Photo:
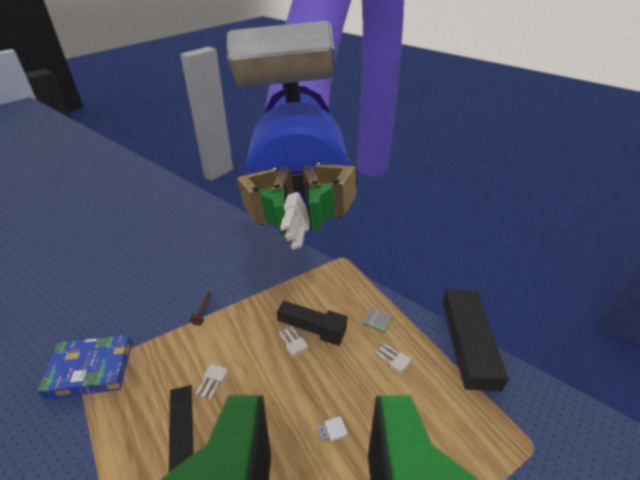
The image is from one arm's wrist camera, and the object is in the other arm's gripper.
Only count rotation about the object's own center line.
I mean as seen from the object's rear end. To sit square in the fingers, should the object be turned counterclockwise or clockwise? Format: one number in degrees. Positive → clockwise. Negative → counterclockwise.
-19

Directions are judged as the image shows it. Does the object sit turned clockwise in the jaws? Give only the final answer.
no

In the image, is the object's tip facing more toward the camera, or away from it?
toward

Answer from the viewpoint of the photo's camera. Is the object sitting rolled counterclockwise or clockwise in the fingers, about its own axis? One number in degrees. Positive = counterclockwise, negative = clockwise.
19
